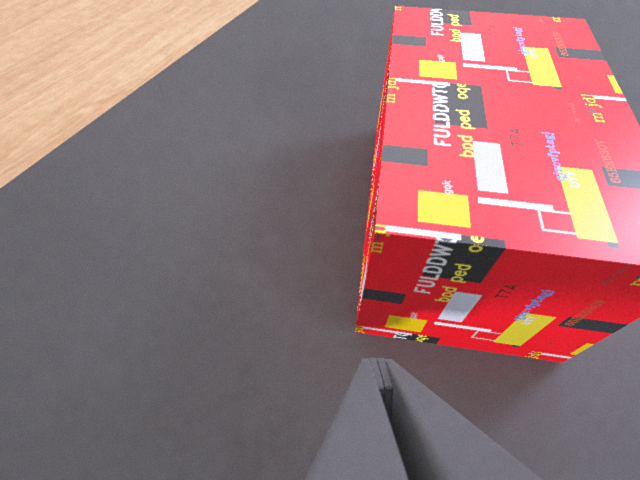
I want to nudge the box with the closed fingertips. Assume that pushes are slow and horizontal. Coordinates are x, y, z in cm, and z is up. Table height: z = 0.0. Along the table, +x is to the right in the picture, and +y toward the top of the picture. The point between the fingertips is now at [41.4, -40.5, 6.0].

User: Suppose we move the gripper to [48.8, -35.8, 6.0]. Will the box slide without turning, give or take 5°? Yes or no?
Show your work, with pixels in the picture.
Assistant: The push goes from [375, 382] to [553, 258].
In the picture, it goes mostly right.
The center of mass is at [472, 171]. Projected to the push's height, it's at [484, 146].
The push's line passes below the center of mass.
Pushing right, below the center of mass, turns it counterclockwise.
Answer: No

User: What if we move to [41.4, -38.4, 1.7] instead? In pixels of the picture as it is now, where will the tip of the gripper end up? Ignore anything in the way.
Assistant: [359, 359]

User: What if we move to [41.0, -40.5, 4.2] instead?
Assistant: [357, 396]
